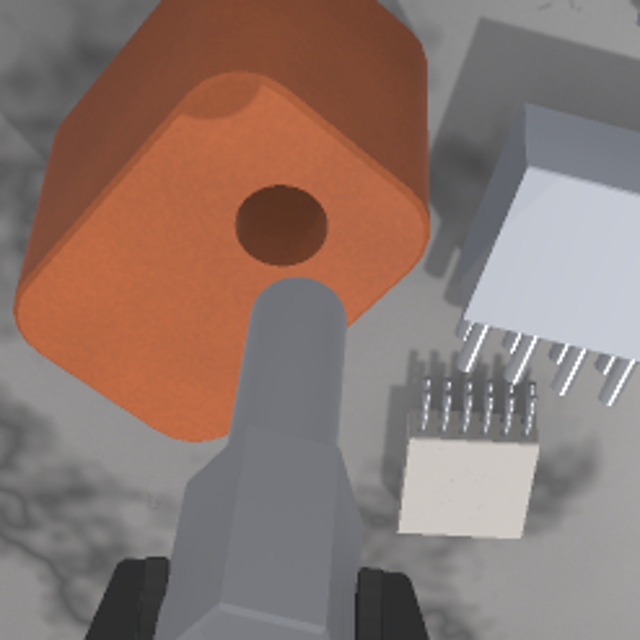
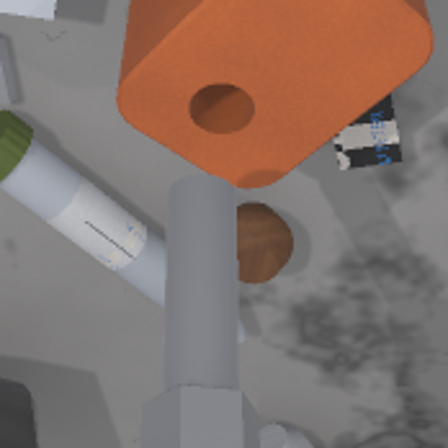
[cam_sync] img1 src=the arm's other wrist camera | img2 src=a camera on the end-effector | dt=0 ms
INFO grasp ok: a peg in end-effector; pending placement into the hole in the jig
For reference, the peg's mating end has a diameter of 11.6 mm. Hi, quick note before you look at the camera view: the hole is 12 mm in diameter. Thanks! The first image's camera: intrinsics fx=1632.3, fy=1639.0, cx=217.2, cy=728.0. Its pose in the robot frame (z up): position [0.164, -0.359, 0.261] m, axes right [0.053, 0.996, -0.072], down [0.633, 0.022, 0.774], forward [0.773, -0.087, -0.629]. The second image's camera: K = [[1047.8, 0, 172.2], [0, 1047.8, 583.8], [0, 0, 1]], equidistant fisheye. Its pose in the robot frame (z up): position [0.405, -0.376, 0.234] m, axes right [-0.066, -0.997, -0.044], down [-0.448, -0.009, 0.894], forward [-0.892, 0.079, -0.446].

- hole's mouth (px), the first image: x=281, y=226
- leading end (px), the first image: x=298, y=323
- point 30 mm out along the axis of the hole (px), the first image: x=269, y=376
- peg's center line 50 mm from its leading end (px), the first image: x=268, y=556
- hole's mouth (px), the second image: x=221, y=109
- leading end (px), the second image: x=201, y=194
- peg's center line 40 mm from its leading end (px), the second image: x=200, y=407
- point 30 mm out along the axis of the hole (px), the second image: x=219, y=219
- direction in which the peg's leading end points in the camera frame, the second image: [0.02, -0.96, 0.26]
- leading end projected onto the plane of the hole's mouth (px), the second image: x=205, y=116
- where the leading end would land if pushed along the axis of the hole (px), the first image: x=305, y=215
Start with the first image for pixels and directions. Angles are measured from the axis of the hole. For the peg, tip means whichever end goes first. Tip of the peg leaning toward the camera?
No
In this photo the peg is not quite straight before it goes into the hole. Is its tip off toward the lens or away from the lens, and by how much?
Away from the lens, 11.2°
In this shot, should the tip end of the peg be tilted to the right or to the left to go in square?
It should be tilted to the left.
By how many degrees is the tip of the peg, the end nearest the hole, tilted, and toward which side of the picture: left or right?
1.7° to the right
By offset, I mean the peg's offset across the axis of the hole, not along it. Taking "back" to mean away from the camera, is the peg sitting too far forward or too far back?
too far forward
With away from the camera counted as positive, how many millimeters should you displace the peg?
1.8 mm
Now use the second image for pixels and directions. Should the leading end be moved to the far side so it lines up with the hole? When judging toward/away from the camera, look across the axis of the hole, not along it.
no
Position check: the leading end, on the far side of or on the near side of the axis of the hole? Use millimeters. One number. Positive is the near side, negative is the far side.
-1.8
